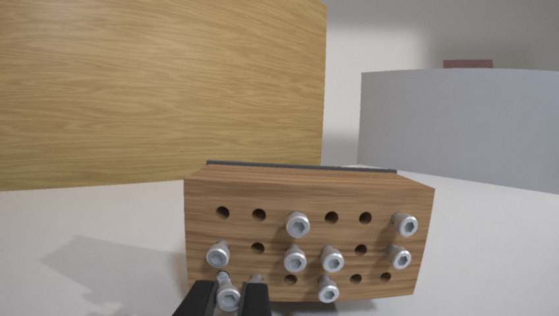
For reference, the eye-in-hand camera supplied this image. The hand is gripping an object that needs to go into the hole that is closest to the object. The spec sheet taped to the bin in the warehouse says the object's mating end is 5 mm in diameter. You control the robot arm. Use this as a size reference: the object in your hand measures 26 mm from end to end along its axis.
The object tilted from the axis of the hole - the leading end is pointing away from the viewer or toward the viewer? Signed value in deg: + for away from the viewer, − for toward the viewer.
+18
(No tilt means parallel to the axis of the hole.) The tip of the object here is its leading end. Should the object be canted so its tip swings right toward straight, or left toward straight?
Right
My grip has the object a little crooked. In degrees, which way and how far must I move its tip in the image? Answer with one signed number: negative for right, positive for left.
-9°
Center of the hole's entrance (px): [223, 276]
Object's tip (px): [222, 277]
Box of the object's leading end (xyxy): [216, 271, 228, 282]
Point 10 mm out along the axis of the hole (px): [218, 289]
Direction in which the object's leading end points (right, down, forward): [-0.26, 0.13, 0.96]
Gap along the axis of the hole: 0.9 mm
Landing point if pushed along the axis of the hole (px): [223, 276]
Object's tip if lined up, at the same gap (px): [222, 277]
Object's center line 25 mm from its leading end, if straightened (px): [210, 315]
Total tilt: 20°
